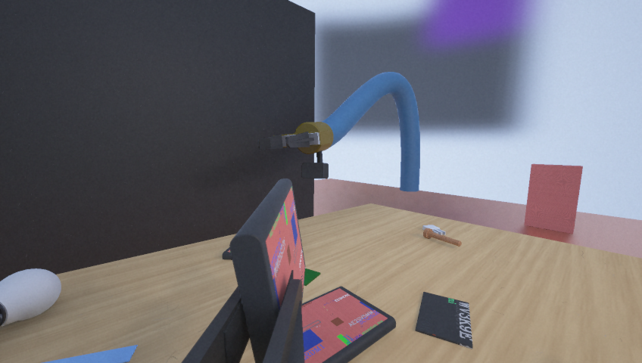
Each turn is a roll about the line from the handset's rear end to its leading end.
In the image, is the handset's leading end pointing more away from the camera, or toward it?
Away
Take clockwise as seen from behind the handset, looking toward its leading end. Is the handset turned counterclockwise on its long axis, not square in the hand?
Yes
